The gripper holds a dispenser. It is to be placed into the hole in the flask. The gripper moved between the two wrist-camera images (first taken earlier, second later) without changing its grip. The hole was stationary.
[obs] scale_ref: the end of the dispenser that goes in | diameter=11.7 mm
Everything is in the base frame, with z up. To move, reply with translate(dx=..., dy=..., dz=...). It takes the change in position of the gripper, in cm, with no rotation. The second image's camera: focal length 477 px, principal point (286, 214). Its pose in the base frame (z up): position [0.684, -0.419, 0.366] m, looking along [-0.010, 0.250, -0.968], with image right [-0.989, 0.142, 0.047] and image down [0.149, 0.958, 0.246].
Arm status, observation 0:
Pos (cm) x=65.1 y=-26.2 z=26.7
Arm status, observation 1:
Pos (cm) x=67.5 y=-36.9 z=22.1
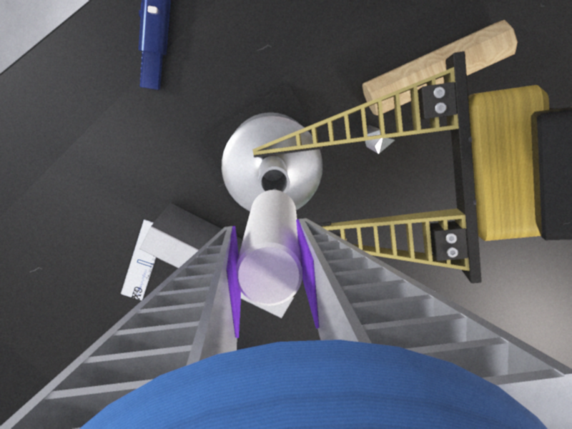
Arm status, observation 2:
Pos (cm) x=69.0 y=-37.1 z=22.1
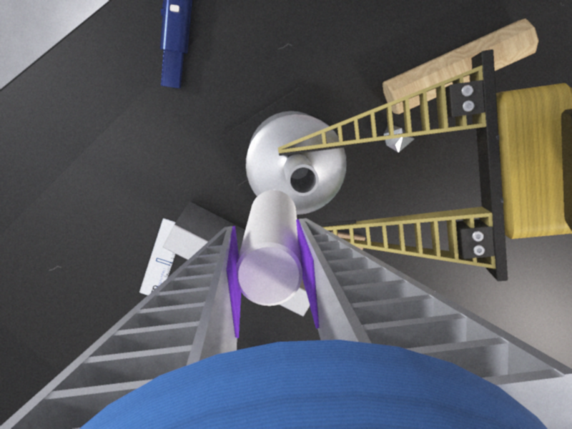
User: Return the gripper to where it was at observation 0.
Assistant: translate(dx=-3.9, dy=10.9, dz=4.6)
